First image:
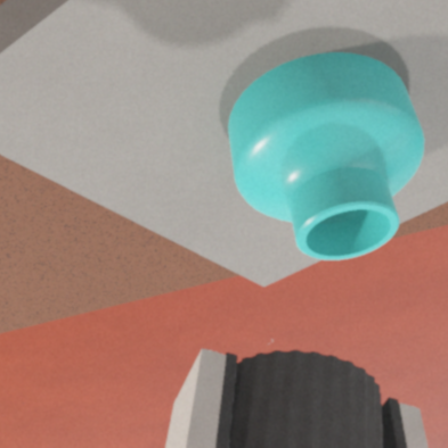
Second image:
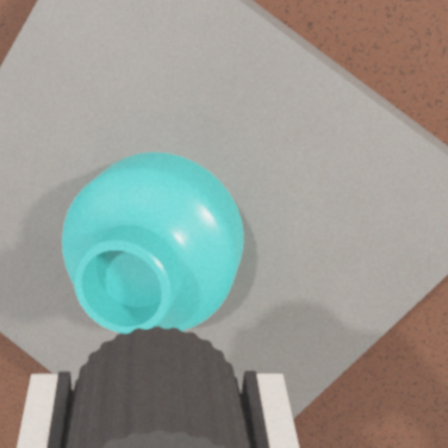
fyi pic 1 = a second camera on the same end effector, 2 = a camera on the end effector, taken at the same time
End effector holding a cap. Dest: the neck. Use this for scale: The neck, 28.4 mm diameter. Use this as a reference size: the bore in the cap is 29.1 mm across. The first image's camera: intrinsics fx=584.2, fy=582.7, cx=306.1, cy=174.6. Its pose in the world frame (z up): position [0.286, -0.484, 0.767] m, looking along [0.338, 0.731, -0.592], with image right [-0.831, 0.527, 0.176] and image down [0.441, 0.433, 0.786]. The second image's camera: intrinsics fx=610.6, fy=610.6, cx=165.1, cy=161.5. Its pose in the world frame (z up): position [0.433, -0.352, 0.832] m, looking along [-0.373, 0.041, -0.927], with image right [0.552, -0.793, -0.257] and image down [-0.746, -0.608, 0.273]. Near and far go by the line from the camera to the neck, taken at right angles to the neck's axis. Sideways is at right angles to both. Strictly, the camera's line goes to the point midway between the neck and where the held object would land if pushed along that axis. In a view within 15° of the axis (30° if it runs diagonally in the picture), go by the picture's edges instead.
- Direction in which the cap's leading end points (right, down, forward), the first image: [0.07, -0.69, 0.72]
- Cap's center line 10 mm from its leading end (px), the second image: (157, 433)
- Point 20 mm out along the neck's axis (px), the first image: (366, 302)
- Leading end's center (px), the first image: (300, 391)
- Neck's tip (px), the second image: (120, 289)
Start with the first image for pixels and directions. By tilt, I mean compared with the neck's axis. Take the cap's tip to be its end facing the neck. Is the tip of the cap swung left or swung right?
It's swung right.
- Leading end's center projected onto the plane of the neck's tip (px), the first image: (273, 228)
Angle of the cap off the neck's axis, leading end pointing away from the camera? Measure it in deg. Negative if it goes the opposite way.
11.2
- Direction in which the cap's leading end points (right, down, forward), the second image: [-0.03, -0.34, 0.94]
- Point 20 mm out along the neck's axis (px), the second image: (94, 327)
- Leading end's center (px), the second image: (156, 396)
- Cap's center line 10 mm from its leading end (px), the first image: (297, 439)
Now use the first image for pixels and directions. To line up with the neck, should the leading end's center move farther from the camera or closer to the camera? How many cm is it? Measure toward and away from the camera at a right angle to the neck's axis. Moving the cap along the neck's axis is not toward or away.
Farther, 1.08 cm
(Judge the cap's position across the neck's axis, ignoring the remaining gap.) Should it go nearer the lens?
No
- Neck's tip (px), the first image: (348, 234)
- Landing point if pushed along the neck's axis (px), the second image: (198, 299)
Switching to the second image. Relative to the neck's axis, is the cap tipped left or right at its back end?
Right
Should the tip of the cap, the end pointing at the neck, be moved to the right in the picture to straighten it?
Yes
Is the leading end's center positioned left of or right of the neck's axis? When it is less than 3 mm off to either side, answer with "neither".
Right
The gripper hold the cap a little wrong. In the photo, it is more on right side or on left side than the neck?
Right side
